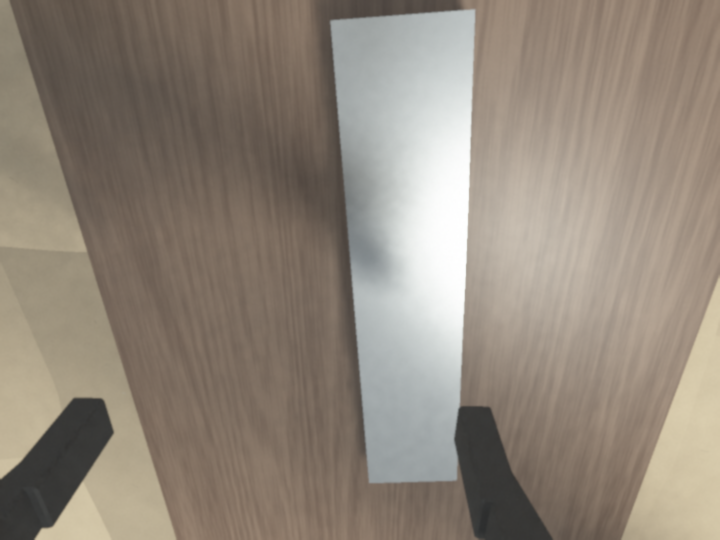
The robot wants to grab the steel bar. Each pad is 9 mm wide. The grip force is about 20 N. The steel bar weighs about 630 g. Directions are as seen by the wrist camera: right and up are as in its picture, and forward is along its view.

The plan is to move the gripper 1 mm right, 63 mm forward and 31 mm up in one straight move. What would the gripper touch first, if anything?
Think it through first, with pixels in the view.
Path of the gripper's tip: (282, 419) to (313, 286)
Height above the table: 62 mm to -8 mm
After 51 mm, a finger hits the steel bar at (451, 328).
Answer: The steel bar

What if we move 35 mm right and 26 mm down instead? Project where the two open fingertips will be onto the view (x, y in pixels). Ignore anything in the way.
(249, 519) and (595, 528)

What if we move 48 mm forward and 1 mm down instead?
(183, 377) and (427, 382)
